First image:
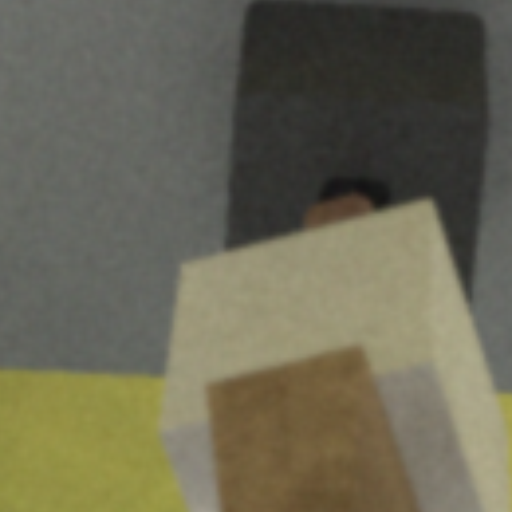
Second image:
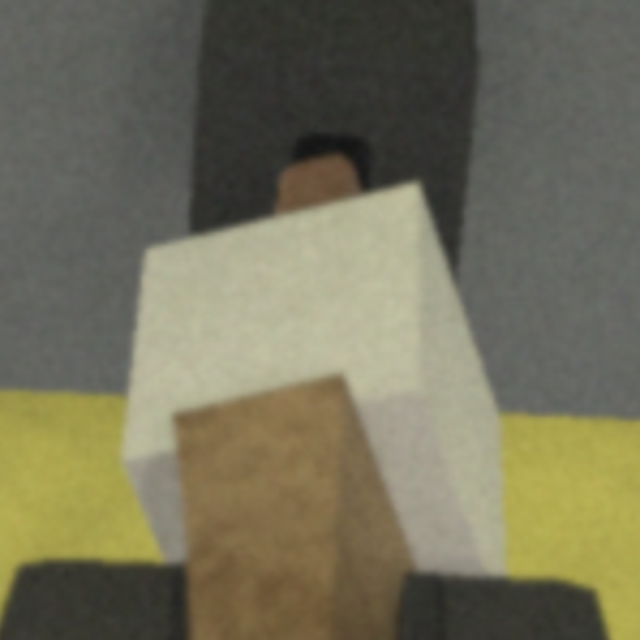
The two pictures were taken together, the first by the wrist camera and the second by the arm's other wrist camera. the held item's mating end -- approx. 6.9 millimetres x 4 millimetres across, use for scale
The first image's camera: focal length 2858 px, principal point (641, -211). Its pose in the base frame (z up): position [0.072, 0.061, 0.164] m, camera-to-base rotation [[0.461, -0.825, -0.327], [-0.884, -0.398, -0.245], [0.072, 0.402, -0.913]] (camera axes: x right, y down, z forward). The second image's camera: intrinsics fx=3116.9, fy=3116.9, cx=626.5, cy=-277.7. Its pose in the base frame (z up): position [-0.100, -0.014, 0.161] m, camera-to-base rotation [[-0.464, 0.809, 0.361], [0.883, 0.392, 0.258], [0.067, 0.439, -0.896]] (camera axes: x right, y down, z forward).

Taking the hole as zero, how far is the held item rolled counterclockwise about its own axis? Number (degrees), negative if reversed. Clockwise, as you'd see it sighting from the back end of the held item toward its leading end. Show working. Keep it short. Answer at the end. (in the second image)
Across its leading end, its midline runs from (293, 217) to (365, 200)
Matched to the hole, that would run from (292, 206) to (367, 210)
So it's rolled about 21° counterclockwise
=> 21

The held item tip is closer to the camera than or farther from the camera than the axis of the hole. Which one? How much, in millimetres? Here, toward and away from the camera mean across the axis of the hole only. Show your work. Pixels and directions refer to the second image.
The second image: leading end at (329, 208), hole at (329, 189)
The first image: leading end at (351, 247), hole at (352, 229)
Let g be the gap along the axis, d the offset away from the second image's camera, and s the offset to the right in the second image
s ≈ 0.1 mm
In the second image it looks 1.0 mm out along the axis: 0.57 g + 0.82 d = 1.0
In the first image it looks 1.0 mm out along the axis: 0.54 g - 0.84 d + 0.01 s = 1.0
Solving: g = 1.8 mm, d = 0.0 mm
=> 0.0 mm

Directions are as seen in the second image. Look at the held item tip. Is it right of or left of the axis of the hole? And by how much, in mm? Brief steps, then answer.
Leading end at (329, 208), hole at (329, 189)
Gap along the axis ≈ 1.8 mm
Pushed straight in, it lands at (330, 189)
Its miss has a component of 1.3 px right
Scale that way ≈ 18.71 px/mm
Offset = 1.3 / 18.71 = 0.1 mm
=> Right, 0.1 mm
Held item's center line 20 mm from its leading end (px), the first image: (343, 450)
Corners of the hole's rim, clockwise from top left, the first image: (320, 175), (393, 179), (384, 282), (312, 278)
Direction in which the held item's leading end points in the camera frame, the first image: [-0.07, -0.38, 0.92]
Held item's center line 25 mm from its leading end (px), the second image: (319, 535)
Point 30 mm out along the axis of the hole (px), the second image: (317, 571)
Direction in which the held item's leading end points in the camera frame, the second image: [-0.07, -0.46, 0.88]
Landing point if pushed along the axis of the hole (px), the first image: (351, 230)
